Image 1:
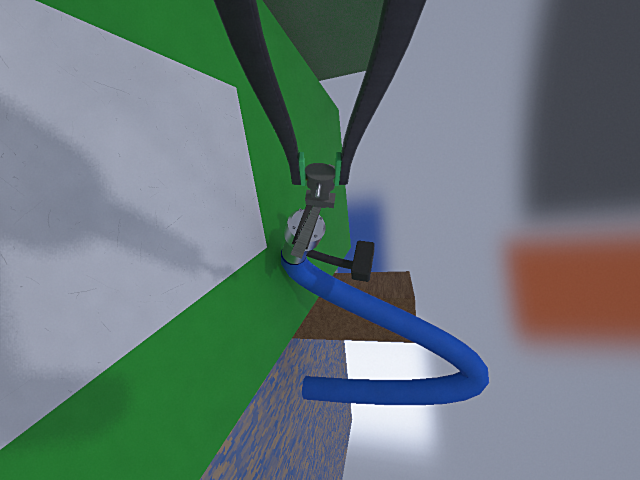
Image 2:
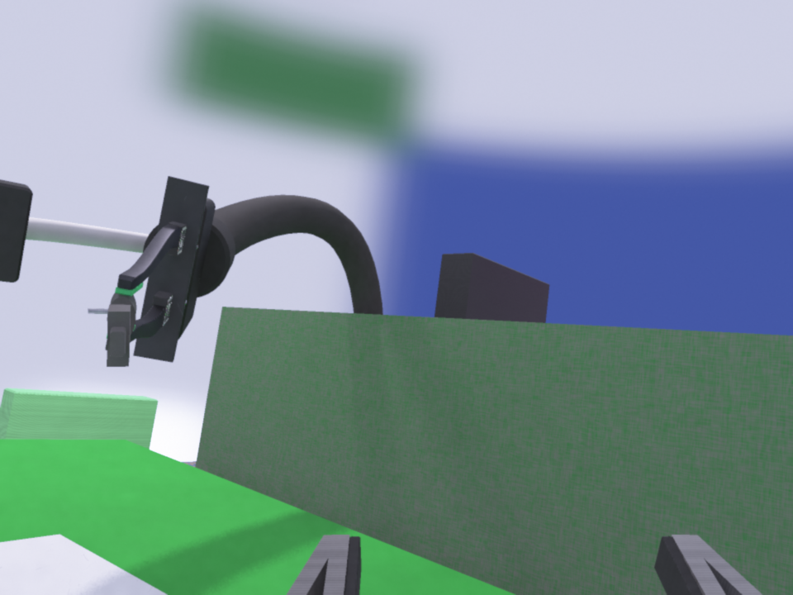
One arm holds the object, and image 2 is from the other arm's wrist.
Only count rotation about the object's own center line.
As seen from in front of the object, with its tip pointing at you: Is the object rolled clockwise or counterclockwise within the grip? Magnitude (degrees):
8° counterclockwise
